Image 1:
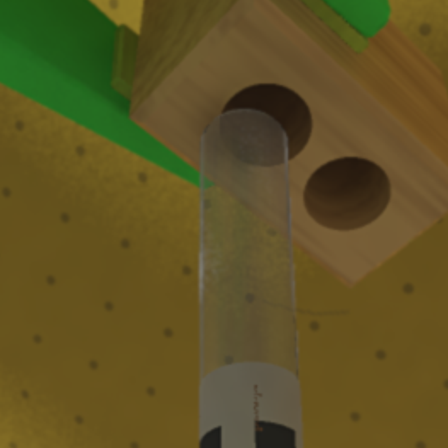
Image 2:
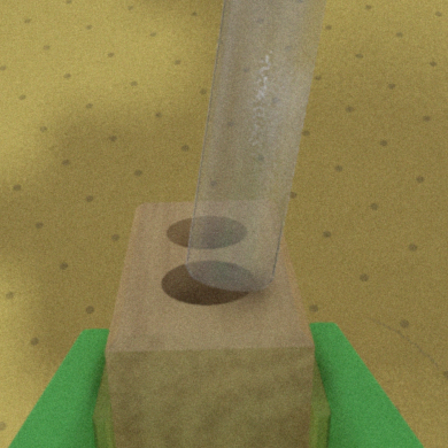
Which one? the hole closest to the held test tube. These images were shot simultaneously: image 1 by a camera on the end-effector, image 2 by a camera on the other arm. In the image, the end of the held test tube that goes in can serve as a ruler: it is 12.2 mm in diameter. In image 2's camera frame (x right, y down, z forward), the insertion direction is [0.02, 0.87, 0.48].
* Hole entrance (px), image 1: (265, 126)
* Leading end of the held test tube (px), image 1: (243, 138)
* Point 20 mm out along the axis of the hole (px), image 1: (269, 211)
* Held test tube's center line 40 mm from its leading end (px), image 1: (249, 384)
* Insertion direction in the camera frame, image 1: [-0.01, -0.75, 0.66]
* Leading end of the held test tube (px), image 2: (228, 277)
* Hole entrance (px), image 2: (208, 281)
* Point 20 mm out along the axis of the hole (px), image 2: (204, 141)
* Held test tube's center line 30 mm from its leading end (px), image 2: (267, 46)
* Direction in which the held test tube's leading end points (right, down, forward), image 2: [-0.15, 0.94, 0.32]
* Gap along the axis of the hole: 1.5 mm
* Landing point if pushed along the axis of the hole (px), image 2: (228, 286)
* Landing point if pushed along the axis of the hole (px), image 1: (243, 132)
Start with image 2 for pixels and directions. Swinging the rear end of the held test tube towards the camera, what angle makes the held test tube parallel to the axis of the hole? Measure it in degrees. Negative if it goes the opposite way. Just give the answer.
10.2
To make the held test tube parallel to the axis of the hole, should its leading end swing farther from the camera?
Yes
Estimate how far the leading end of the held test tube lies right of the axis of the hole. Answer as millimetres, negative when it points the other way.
2.8
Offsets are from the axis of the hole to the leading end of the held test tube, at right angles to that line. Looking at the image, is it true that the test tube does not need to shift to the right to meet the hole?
Yes
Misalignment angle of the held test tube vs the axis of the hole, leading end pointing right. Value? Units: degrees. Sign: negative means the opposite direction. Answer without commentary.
-9.8
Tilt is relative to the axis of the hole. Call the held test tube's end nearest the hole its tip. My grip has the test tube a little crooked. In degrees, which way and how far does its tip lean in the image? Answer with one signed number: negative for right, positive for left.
9.8°
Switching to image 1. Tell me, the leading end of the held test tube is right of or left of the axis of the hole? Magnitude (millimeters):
Left, 3.2 mm
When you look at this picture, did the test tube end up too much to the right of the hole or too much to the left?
left
